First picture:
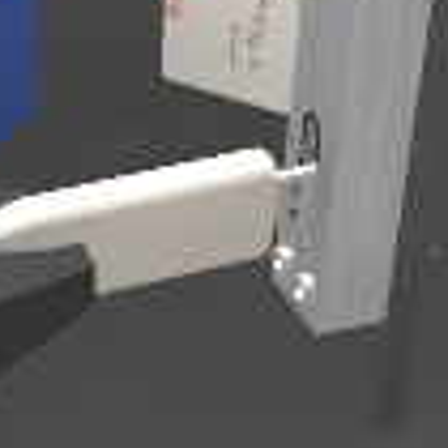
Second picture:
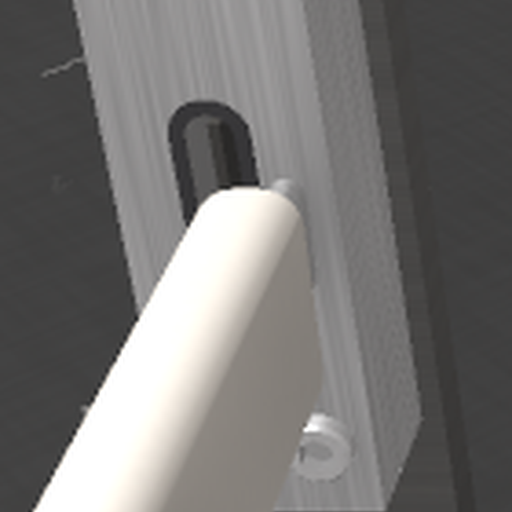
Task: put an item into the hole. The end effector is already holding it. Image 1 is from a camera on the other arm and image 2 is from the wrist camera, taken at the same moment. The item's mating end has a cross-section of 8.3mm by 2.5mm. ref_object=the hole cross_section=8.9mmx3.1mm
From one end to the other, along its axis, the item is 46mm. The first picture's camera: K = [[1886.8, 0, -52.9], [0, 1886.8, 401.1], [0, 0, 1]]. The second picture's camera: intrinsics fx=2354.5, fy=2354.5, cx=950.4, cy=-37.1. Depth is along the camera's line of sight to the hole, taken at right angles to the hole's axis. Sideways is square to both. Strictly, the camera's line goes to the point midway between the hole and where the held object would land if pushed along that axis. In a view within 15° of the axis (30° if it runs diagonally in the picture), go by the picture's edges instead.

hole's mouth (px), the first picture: (310, 149)
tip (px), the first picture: (312, 191)
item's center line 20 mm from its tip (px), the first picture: (172, 222)
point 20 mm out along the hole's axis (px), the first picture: (167, 176)
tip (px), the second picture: (292, 235)
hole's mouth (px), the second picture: (217, 178)
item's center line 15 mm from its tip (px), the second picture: (228, 372)
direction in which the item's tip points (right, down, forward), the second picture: [-0.02, -0.41, 0.91]
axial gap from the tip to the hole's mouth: 1.4 mm
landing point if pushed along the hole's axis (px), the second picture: (298, 223)
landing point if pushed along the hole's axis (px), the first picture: (322, 189)
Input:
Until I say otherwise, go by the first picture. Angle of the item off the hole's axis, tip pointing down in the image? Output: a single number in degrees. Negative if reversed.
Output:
-1
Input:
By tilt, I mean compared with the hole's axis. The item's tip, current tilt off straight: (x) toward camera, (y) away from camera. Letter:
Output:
y
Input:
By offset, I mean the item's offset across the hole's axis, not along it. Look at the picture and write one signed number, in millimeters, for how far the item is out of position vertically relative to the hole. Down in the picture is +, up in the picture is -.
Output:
+5.4 mm
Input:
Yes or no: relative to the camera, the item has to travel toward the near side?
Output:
No
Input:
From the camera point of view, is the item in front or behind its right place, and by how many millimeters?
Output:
In front, 1.8 mm
